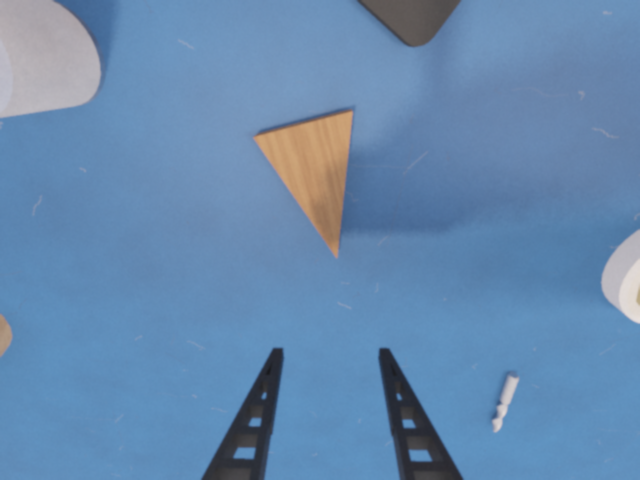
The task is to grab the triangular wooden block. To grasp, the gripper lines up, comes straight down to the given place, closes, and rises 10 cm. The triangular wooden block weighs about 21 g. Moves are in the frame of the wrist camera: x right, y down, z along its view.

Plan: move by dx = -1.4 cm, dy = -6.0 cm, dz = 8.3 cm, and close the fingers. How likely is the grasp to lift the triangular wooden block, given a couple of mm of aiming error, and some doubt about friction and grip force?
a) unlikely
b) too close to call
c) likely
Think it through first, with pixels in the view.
Open fingertips: [277, 223] and [336, 223]
Their height above the table: 0.7 cm
Way in: a finger hits the triangular wooden block at [337, 222].
Answer: a

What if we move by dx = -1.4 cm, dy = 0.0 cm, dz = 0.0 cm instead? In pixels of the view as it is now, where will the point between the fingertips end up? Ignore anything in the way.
[299, 353]

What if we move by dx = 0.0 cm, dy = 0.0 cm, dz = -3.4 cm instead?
[334, 389]

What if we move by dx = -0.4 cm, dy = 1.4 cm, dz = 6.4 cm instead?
[320, 338]

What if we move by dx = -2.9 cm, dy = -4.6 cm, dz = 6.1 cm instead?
[280, 244]
